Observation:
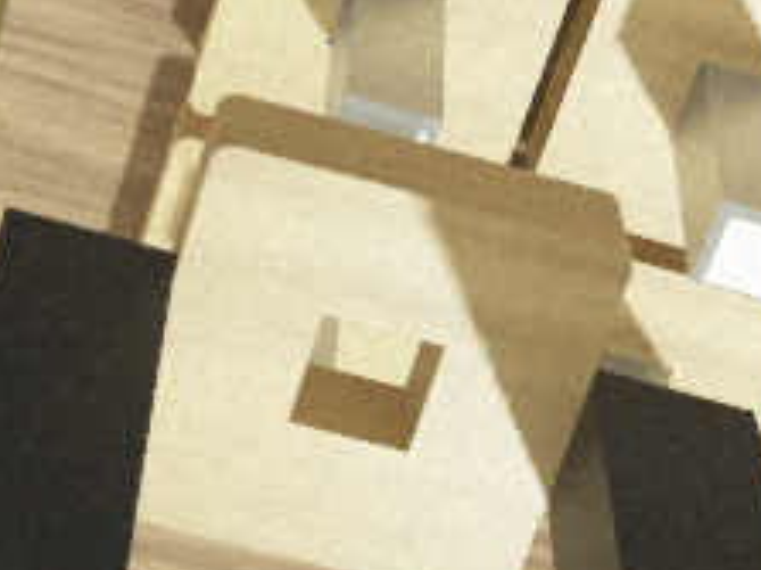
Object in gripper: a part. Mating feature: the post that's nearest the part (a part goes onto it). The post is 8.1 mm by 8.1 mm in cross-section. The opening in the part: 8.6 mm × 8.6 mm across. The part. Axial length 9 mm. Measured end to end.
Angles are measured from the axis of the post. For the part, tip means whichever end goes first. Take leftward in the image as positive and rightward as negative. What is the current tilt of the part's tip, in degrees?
3°
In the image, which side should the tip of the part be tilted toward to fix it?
Right
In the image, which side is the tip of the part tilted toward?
Left
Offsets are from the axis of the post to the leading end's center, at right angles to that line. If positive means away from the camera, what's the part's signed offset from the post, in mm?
-3 mm
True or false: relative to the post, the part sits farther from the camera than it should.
False
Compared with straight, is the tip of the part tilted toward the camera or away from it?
The tip is tilted 5° away from the camera.
